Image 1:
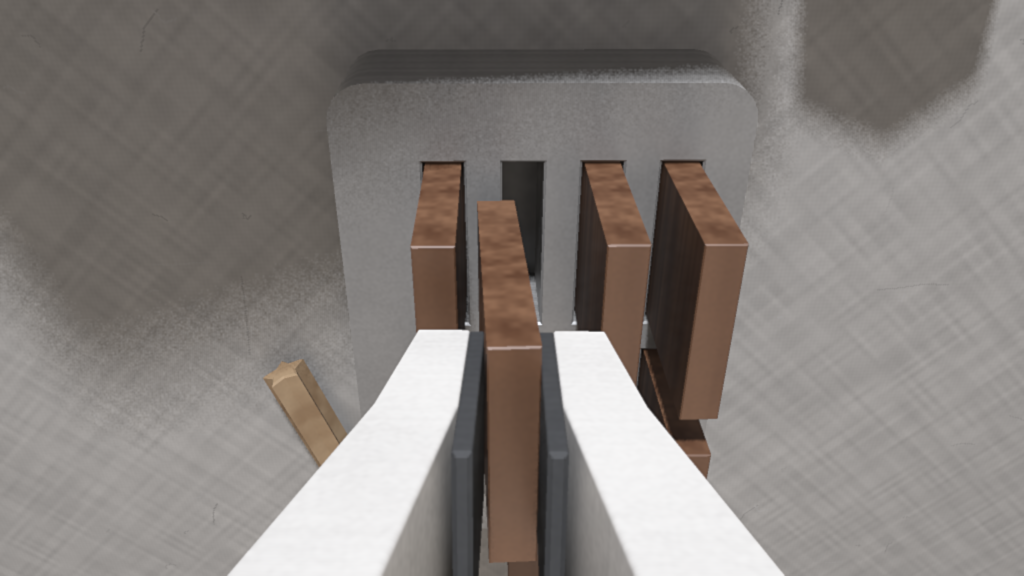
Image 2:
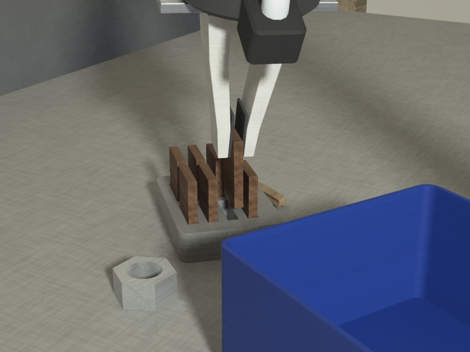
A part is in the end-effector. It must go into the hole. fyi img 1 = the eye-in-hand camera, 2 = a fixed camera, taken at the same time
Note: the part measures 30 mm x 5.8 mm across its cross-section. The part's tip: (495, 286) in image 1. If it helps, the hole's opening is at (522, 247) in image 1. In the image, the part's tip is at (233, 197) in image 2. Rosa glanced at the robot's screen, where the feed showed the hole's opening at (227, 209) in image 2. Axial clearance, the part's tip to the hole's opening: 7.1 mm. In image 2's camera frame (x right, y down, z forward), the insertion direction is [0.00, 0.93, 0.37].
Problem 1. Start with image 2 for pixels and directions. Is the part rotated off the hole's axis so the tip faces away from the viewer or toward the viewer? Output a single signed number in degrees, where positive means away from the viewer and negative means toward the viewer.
6

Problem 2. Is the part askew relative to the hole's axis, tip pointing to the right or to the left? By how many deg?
right, 1°

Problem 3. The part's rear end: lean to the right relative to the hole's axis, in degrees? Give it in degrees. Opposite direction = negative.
-1

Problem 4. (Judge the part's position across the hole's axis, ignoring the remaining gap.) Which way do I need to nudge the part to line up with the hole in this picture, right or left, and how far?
Left, 3.6 mm

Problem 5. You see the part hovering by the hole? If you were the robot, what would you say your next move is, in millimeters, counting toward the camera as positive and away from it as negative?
+4.4 mm

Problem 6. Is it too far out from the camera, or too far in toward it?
Too far out from the camera, 4.4 mm.

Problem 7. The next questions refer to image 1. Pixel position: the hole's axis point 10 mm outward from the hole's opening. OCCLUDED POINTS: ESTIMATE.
(524, 276)

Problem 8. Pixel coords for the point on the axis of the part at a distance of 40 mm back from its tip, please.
(510, 429)

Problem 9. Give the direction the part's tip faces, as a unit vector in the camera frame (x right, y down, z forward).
[-0.06, -0.43, 0.90]

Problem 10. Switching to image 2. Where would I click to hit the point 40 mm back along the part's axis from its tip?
(232, 141)

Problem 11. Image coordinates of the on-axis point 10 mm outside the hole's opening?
(227, 195)

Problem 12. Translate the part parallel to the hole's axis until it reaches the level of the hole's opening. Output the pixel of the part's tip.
(233, 207)

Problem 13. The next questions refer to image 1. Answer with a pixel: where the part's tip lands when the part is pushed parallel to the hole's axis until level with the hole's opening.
(495, 265)
